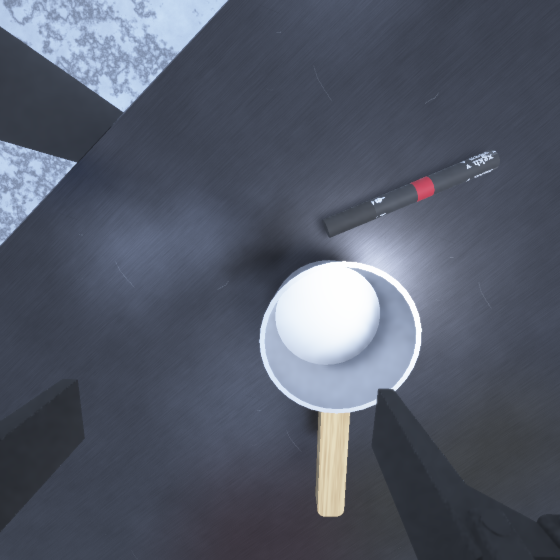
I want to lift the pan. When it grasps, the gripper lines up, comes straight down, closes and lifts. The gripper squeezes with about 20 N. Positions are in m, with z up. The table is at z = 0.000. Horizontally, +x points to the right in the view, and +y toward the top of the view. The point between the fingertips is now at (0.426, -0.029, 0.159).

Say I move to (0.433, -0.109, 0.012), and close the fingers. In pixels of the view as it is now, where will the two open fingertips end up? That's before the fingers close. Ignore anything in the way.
(210, 383) and (324, 387)

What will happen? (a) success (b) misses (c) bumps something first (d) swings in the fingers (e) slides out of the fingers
c

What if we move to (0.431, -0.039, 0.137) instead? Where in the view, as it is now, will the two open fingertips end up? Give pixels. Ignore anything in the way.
(130, 397) and (368, 404)

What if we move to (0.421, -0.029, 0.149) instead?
(86, 393) and (353, 401)

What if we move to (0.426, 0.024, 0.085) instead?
(156, 243) and (338, 249)

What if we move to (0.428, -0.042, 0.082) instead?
(169, 348) and (335, 353)
